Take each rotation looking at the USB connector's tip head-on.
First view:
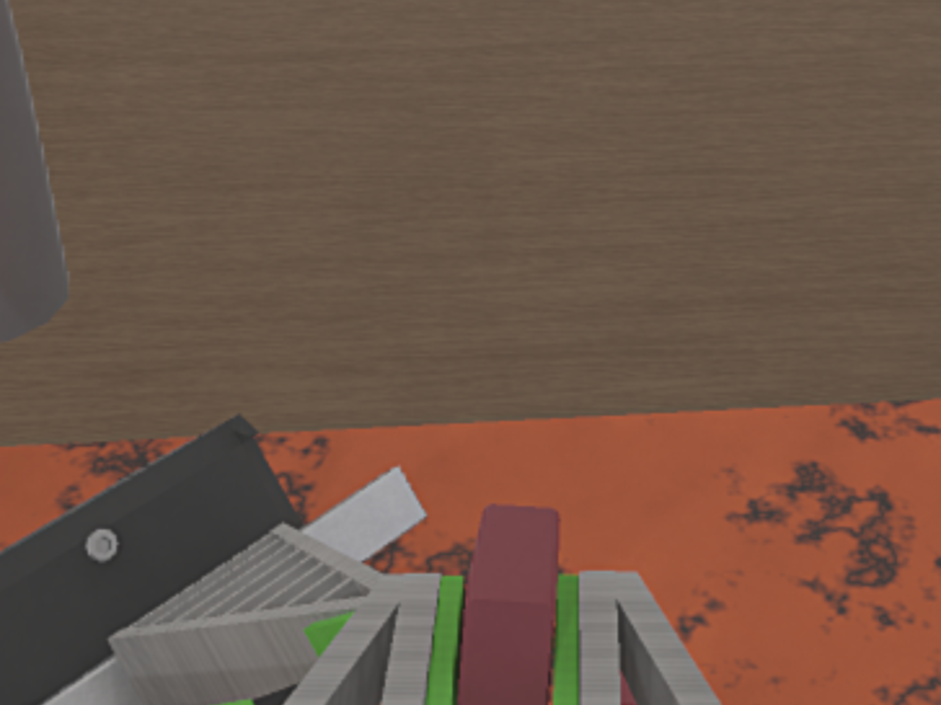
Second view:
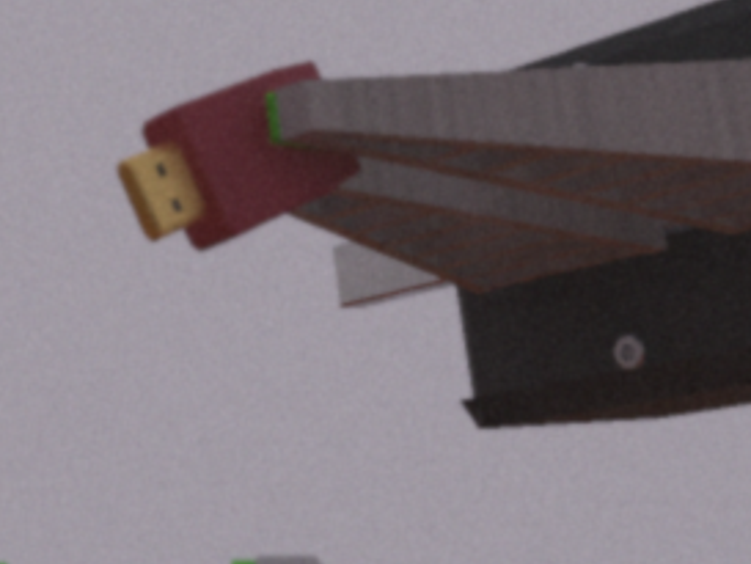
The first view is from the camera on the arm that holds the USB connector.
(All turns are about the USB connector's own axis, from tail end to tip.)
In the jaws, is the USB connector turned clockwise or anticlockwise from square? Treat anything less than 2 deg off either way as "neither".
anticlockwise

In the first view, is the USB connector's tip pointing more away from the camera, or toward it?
away
